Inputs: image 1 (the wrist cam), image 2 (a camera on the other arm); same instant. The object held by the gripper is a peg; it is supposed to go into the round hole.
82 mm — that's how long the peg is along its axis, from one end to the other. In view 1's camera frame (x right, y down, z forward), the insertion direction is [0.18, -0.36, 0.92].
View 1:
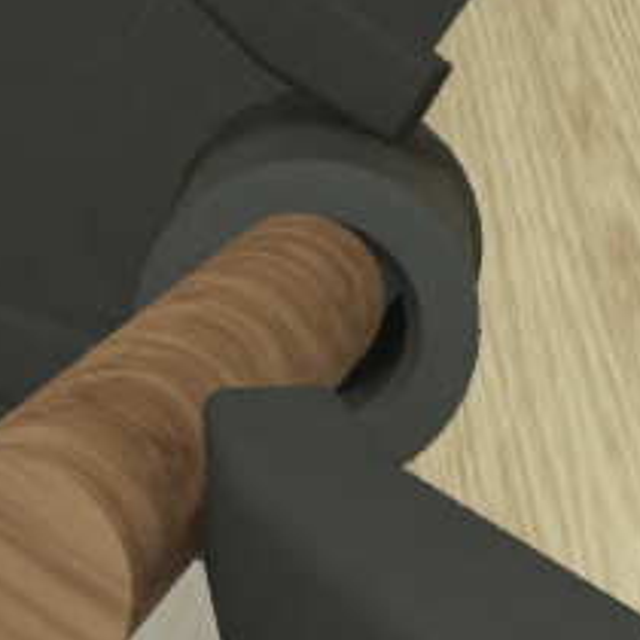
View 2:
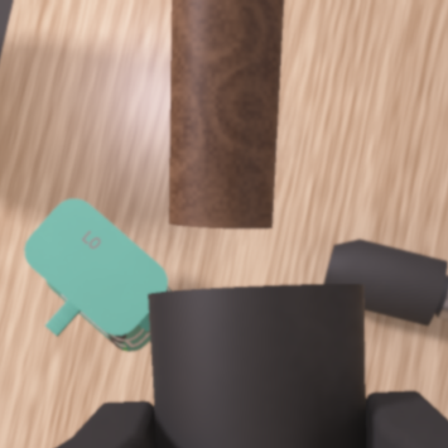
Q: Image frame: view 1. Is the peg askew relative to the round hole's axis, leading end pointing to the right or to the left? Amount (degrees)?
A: right, 10°

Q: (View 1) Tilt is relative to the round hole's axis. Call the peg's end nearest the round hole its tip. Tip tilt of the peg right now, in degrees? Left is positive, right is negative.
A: -10°

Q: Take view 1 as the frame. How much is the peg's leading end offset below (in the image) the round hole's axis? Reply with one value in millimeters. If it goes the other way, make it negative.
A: -6.2

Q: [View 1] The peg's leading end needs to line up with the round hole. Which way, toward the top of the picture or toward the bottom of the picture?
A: down

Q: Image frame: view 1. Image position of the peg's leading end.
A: (298, 298)

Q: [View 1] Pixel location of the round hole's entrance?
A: (304, 332)

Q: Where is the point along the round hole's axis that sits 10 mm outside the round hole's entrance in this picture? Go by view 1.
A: (299, 357)

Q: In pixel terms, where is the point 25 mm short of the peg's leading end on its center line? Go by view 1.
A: (234, 361)

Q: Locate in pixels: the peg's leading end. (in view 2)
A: (220, 225)

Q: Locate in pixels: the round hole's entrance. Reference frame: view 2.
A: (255, 290)

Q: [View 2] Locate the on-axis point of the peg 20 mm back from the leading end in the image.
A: (224, 93)

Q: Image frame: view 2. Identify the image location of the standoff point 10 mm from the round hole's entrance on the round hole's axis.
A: (253, 229)

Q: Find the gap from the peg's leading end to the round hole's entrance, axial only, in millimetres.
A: 10.5 mm

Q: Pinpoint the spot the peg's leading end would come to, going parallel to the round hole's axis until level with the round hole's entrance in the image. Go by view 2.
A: (223, 290)

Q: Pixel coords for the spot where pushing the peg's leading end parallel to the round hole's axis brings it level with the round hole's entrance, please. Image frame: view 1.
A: (303, 274)

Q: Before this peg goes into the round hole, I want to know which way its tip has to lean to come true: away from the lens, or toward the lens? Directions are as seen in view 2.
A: Toward the lens

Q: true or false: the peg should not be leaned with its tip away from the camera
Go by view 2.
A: true

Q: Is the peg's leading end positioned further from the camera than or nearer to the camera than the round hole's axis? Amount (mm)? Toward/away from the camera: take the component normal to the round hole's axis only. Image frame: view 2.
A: nearer, 3.1 mm
